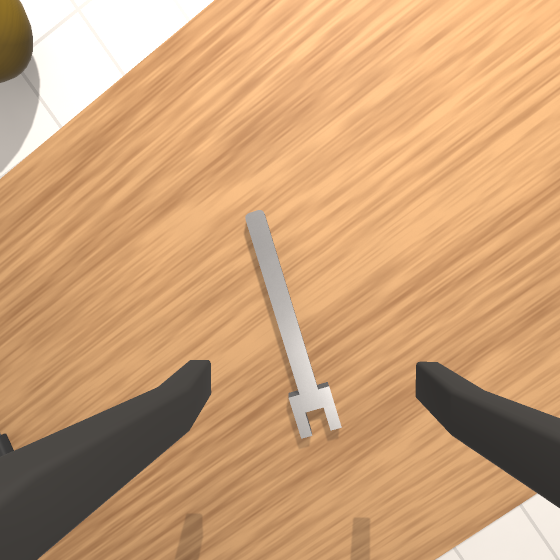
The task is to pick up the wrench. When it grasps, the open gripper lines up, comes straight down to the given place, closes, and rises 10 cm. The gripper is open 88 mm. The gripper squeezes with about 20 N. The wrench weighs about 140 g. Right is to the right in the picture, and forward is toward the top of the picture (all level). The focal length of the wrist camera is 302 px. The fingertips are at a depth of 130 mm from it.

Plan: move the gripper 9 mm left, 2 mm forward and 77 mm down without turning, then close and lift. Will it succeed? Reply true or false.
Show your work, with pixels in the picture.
Open fingertips: [226, 332] and [355, 333]
Their height above the table: 5 mm
Way in: clear.
The fingers overlap it by 3 mm from their tips.
Width at the pads: 17 mm
Once gripped, the pads press on it head-on.
Weight: about 140 g
Center of mass: [291, 333], 1 mm horizontally from the middle of where it's gripped
The pads can hold that.
Answer: true

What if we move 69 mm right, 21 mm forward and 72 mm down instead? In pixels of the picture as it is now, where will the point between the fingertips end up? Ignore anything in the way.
[409, 306]

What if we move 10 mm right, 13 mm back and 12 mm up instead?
[339, 423]
